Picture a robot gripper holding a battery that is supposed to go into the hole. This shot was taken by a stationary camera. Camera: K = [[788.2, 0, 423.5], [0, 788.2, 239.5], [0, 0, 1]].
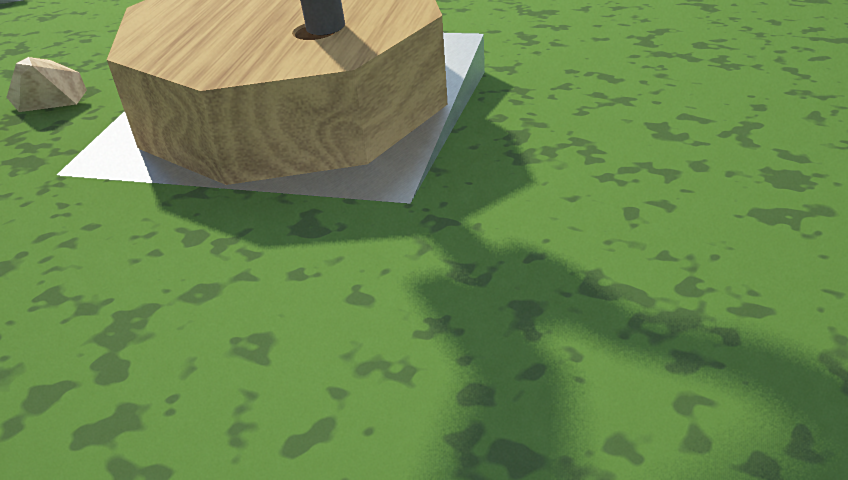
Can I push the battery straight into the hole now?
Not yet. Move the battery 3 mm left. Then push it straight in.

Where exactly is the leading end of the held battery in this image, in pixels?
(325, 27)

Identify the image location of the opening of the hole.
(315, 30)

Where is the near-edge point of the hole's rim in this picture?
(316, 38)

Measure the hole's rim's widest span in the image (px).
41

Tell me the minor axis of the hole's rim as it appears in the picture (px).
16

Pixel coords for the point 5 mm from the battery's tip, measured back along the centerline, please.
(322, 9)

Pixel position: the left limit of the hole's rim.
(294, 33)

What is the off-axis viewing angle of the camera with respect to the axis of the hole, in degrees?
68

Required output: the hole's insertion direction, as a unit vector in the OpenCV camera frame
[0.07, 0.79, 0.61]

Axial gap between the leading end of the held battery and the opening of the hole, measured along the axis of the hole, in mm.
0 mm

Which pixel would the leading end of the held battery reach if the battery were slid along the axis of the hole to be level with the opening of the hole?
(326, 28)

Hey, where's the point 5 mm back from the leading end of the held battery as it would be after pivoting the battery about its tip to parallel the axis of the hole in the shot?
(323, 9)
